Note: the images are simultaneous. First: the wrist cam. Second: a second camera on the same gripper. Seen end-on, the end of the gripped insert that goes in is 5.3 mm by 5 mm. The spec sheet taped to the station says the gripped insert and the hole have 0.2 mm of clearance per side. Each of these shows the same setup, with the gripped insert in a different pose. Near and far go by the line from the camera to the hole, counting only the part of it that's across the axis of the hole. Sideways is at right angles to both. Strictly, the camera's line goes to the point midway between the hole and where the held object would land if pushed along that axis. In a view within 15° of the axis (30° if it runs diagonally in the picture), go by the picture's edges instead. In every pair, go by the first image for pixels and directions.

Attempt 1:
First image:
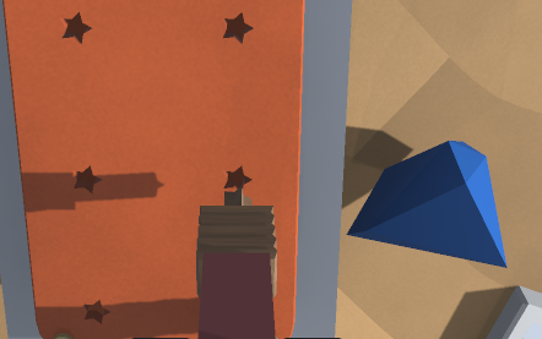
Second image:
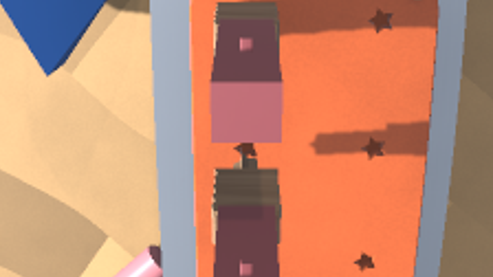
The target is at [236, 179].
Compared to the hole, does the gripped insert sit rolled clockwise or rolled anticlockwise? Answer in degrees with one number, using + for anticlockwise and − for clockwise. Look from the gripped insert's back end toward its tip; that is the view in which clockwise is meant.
0.0

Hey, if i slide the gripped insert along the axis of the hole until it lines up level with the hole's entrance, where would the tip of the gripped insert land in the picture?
[236, 179]

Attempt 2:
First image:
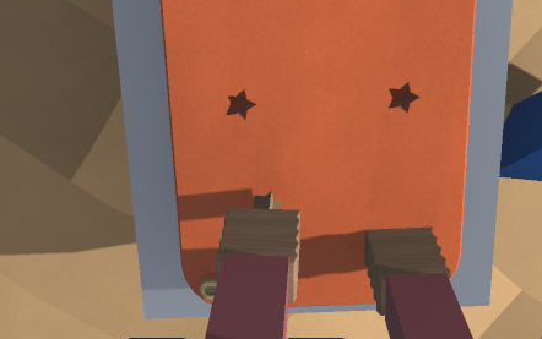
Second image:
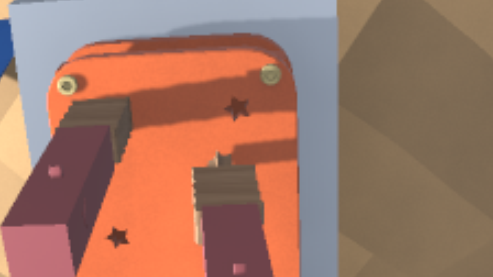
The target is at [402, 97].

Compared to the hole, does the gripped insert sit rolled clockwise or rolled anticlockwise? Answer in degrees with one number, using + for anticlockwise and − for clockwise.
-2.2

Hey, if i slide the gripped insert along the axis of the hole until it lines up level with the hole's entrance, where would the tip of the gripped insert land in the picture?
[266, 198]

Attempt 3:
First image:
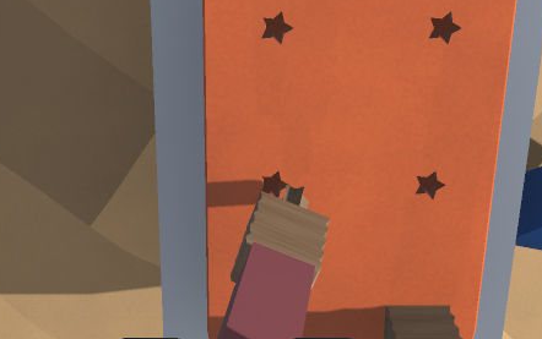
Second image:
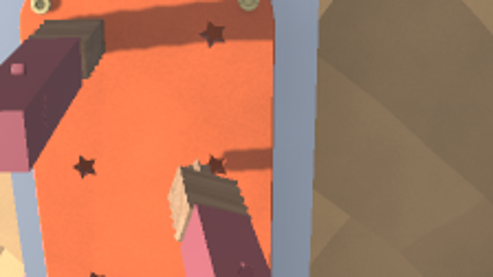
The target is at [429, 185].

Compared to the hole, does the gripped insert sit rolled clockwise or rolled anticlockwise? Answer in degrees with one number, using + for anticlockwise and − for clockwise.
-19.6

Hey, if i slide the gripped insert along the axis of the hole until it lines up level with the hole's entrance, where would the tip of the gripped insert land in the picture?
[294, 189]

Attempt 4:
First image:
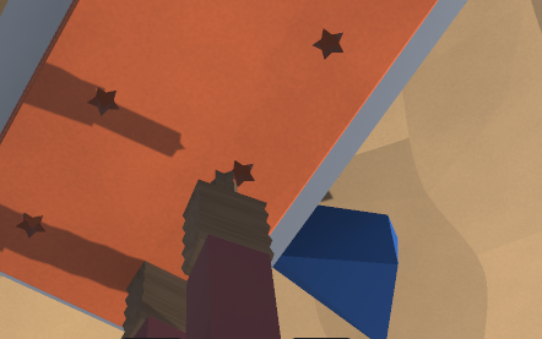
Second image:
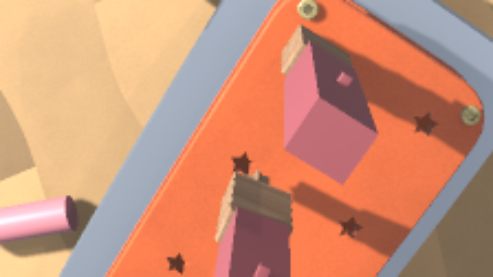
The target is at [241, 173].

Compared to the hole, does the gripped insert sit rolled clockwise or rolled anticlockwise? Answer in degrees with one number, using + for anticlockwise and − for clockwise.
9.3

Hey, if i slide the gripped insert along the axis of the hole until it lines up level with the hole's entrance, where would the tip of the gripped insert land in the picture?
[222, 166]

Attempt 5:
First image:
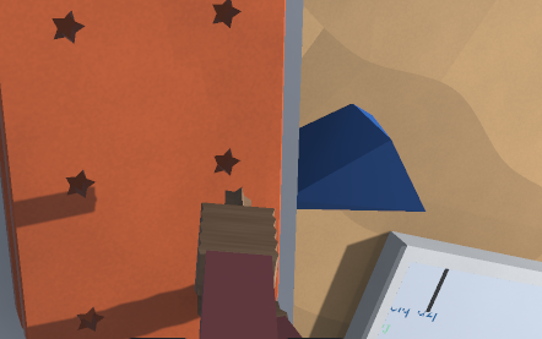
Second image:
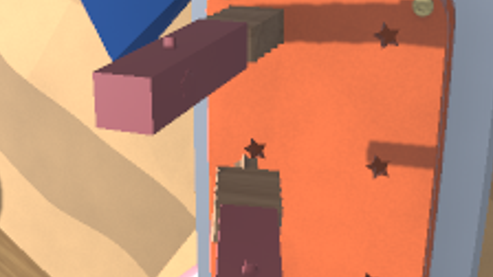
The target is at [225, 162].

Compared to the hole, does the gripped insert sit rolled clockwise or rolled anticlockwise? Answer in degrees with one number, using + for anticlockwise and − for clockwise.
-5.3

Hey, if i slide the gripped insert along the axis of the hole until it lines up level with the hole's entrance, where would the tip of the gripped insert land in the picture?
[213, 172]

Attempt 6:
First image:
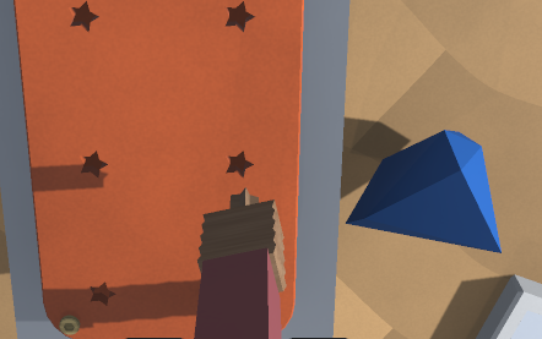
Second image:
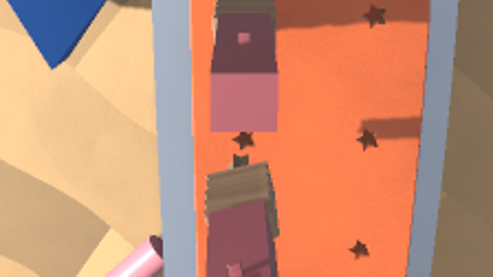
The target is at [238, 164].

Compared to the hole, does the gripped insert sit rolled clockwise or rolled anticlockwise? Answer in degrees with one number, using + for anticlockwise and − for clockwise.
13.4

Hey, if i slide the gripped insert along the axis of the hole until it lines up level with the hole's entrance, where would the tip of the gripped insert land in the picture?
[243, 167]
